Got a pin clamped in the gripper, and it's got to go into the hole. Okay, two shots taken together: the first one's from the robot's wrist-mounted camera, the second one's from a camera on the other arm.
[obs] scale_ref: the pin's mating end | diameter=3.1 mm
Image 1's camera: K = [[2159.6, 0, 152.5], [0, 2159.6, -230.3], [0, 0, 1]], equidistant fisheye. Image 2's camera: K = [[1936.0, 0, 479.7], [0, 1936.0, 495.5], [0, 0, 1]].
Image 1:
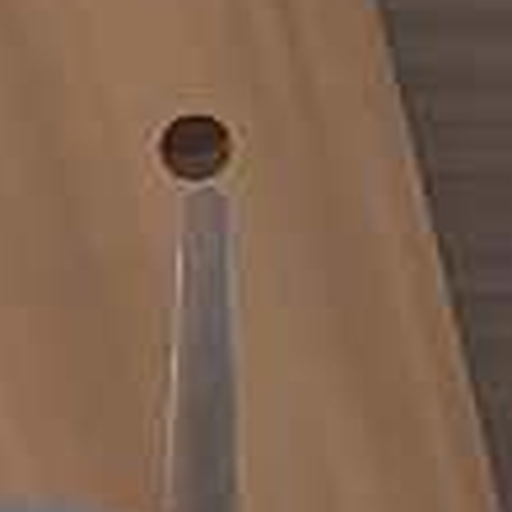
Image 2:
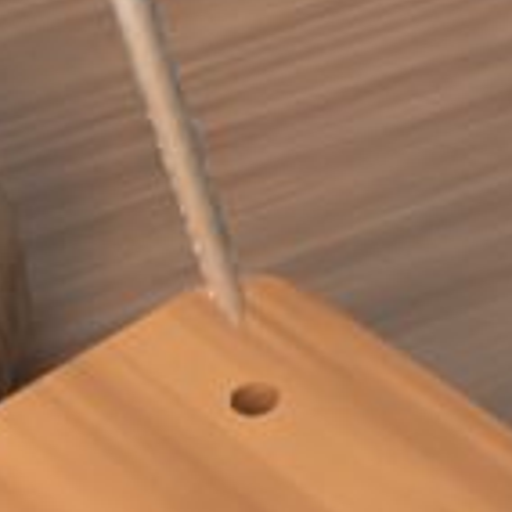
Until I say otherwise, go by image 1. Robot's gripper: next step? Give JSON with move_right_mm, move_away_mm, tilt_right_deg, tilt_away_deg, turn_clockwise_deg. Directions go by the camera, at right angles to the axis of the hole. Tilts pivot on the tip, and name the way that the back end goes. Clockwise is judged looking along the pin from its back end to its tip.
{"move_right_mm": -0.2, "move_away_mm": 0.5, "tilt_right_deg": 4, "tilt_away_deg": 4, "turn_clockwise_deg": 0}
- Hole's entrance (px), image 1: [195, 147]
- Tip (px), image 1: [206, 188]
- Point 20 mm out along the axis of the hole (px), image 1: [222, 288]
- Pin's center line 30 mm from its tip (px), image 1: [203, 415]
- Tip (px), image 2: [240, 329]
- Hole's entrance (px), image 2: [255, 398]
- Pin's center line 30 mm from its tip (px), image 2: [143, 36]
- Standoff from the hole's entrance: 7.8 mm
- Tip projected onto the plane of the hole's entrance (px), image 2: [253, 394]
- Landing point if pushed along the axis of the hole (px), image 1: [197, 139]
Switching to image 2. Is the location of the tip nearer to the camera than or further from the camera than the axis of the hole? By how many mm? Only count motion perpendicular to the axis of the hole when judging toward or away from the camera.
Further, 0.6 mm
